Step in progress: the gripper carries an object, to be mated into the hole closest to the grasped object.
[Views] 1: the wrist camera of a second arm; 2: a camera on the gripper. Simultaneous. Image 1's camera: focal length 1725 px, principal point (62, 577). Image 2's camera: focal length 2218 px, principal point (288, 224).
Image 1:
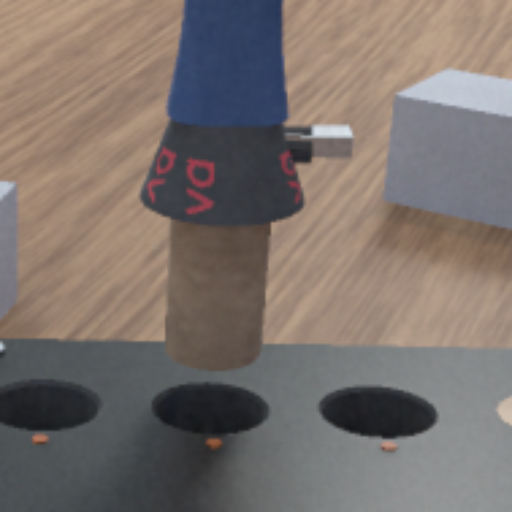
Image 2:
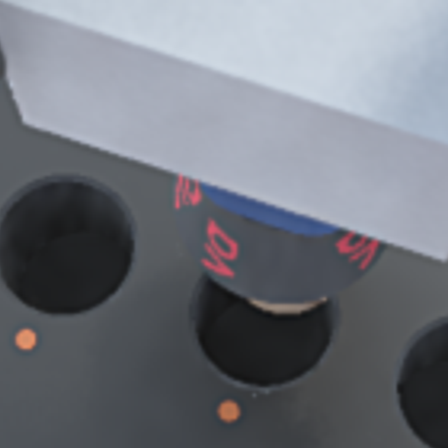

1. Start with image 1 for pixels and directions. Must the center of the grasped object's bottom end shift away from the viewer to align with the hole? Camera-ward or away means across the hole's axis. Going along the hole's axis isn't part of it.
no
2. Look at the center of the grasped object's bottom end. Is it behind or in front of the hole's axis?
behind
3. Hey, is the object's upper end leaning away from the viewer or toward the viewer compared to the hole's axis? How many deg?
0°
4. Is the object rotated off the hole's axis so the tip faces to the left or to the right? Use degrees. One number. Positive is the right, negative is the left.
0
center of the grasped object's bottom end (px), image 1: (212, 351)
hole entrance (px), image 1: (210, 407)
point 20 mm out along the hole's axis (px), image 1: (218, 268)
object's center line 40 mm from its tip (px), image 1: (230, 57)
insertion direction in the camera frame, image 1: [-0.01, 0.85, 0.52]
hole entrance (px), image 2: (264, 316)
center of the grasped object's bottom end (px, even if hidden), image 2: (286, 251)
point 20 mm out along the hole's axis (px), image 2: (262, 270)
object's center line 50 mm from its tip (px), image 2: (286, 97)
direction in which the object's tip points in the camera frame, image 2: [0.00, 0.26, 0.96]
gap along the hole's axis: 5.6 mm
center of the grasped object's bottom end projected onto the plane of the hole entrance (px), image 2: (286, 265)
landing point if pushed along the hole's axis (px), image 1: (210, 388)
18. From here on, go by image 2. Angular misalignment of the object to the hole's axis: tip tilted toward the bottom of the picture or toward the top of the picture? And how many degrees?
0°
